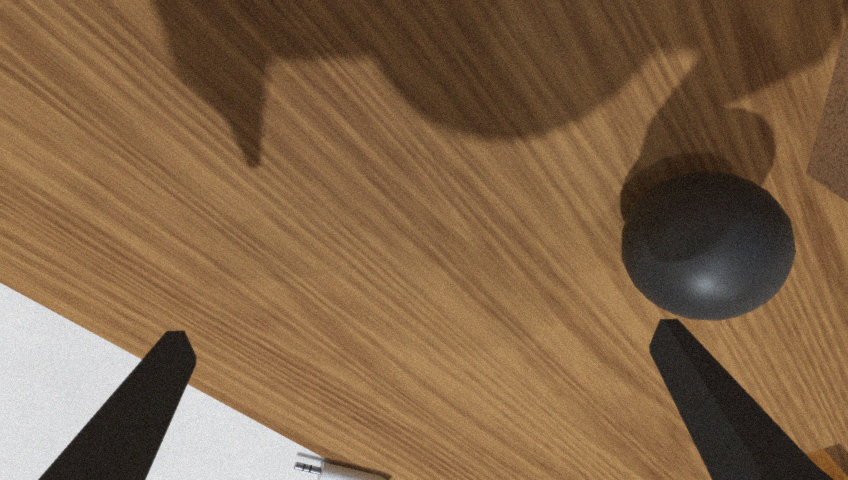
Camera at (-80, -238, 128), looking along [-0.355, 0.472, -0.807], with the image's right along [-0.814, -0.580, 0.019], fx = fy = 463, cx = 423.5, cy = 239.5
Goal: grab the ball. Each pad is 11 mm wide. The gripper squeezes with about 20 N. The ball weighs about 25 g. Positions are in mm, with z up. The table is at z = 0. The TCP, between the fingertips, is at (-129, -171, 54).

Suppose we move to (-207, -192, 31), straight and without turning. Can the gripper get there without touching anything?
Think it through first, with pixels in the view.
Path of the gripper's tip: (423, 338) to (661, 341)
Height above the table: 54 mm to 31 mm
Nothing is in the way.
Answer: Yes
